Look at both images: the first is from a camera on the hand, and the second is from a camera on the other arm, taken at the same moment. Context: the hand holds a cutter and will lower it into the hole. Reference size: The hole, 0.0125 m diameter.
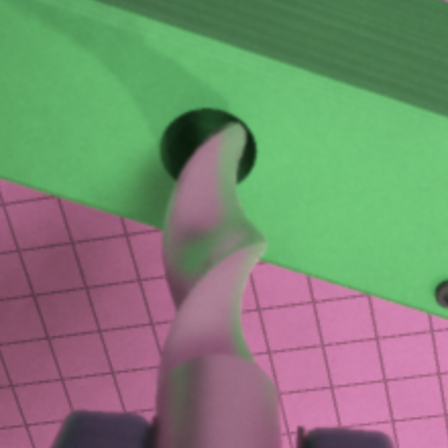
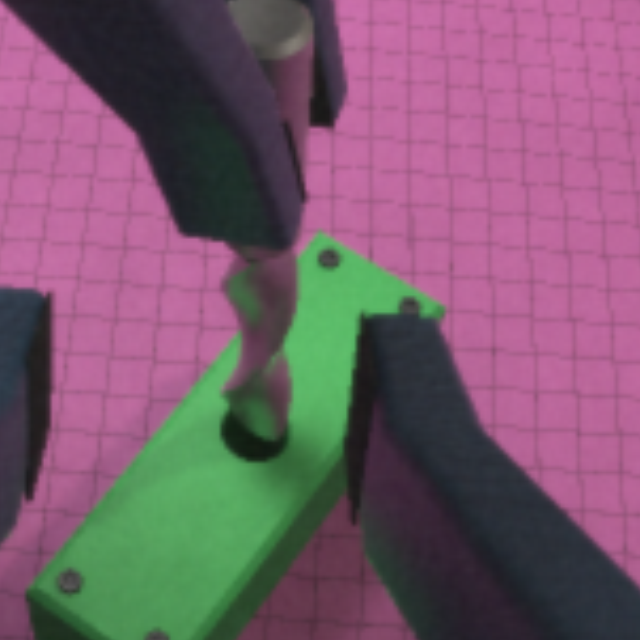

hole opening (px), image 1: (208, 151)
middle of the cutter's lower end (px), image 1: (213, 161)
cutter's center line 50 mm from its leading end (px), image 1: (217, 388)
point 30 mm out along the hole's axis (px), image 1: (192, 288)
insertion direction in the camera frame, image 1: [0.09, -0.62, 0.78]
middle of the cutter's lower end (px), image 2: (255, 416)
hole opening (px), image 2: (255, 430)
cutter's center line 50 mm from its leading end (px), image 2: (260, 238)
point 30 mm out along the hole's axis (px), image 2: (269, 347)
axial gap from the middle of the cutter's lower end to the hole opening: 3 mm
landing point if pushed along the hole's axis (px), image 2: (253, 424)
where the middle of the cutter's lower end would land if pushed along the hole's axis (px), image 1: (215, 147)

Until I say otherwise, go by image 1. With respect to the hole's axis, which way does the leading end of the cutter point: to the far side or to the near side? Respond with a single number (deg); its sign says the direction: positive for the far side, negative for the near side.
5

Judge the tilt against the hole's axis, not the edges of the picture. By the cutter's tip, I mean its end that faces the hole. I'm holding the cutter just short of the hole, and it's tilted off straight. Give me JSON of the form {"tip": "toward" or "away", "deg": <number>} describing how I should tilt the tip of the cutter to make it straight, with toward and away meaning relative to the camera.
{"tip": "toward", "deg": 5}

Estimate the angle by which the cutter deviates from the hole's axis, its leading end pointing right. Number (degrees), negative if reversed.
-3

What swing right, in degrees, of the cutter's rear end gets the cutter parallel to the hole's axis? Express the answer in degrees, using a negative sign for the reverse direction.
-3

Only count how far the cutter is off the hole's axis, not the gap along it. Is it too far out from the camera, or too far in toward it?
Too far in toward the camera, 1 mm.

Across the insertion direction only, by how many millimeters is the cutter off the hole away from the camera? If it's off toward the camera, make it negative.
-1 mm
